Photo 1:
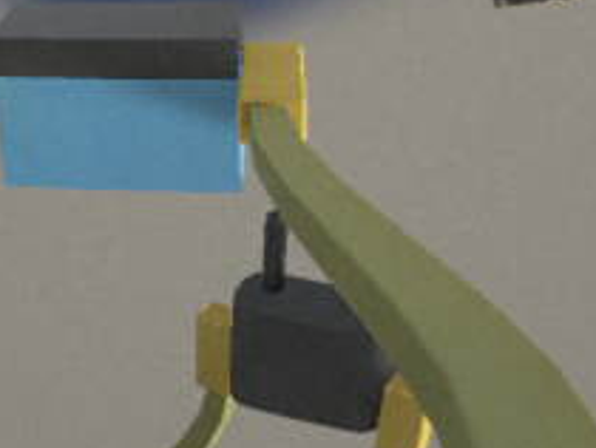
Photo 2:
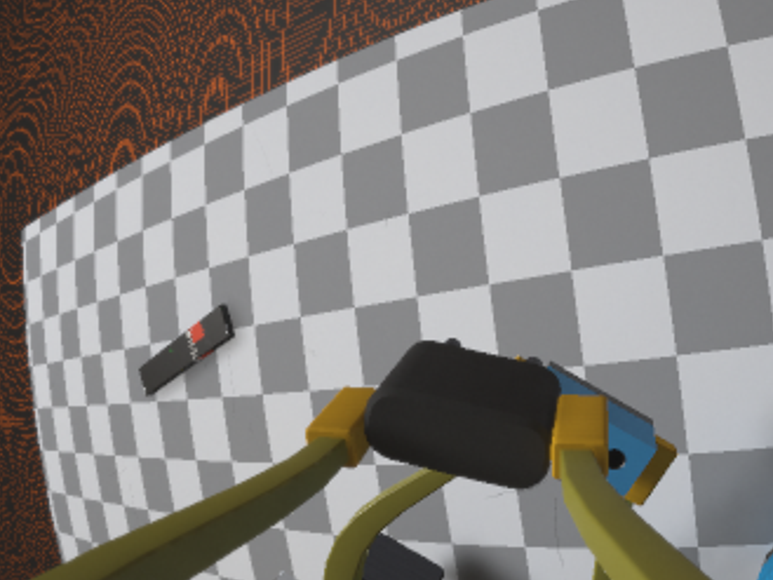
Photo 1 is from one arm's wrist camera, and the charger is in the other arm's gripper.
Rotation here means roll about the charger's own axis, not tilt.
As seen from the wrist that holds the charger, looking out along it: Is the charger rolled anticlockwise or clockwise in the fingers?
clockwise
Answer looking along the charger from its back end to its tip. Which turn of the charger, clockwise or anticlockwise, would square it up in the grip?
anticlockwise
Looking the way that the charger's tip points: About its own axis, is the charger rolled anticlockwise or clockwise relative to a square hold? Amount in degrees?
clockwise, 12°
